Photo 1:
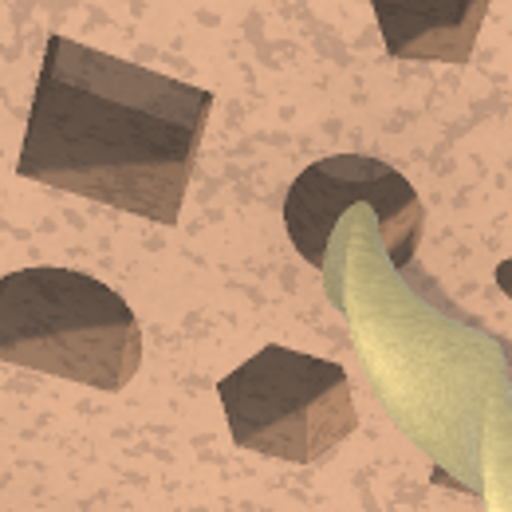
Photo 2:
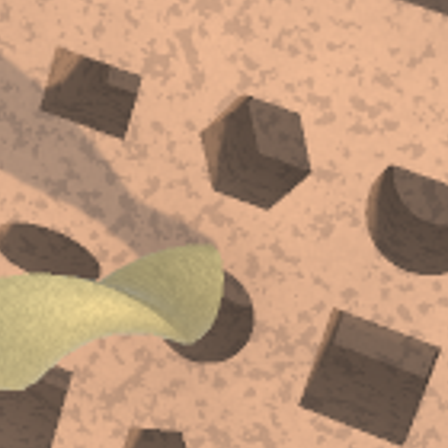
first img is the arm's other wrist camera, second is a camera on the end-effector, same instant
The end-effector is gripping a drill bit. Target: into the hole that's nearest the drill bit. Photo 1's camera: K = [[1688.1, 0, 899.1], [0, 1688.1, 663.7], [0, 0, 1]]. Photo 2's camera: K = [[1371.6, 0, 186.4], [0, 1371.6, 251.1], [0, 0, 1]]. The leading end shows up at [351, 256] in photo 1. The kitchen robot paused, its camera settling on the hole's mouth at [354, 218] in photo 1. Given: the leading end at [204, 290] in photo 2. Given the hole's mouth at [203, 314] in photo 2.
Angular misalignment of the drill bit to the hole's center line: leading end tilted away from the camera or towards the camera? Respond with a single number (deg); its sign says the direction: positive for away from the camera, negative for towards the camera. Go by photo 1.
-7
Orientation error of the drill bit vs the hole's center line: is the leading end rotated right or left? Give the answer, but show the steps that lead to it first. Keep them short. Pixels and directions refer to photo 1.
Leading end at [351, 256]
30 mm back along its center line: [474, 419]
If it were straight, that would be at [354, 396]
The difference has a component of 121.1 px right
At about 11.39 px/mm, that's 121.1 / 11.39 = 10.6 mm
Its tail end leans asin(10.6 / 30) = 21° that way, so its leading end points left
Answer: Left
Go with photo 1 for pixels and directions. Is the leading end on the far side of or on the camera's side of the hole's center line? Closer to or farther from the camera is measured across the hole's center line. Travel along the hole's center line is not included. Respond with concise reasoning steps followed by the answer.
Photo 1: leading end at [351, 256], hole at [354, 218]
Photo 2: leading end at [204, 290], hole at [203, 314]
Let g be the gap along the axis, d the offset away from photo 1's camera, and s the offset to the right in photo 1
s ≈ -0.5 mm
In photo 1 it looks 3.8 mm out along the axis: 0.39 g + 0.92 d = 3.8
In photo 2 it looks -2.3 mm out along the axis: 0.39 g - 0.7 d + 0.61 s = -2.3
Solving: g = 1.3 mm, d = 3.6 mm
Answer: Far side
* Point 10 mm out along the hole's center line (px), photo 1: [355, 260]
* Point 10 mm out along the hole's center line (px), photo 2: [183, 337]
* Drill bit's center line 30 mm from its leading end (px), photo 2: [48, 325]
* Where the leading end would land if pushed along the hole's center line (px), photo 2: [206, 288]
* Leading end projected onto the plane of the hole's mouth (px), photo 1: [350, 251]
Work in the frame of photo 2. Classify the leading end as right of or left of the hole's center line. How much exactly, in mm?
Right, 0.4 mm
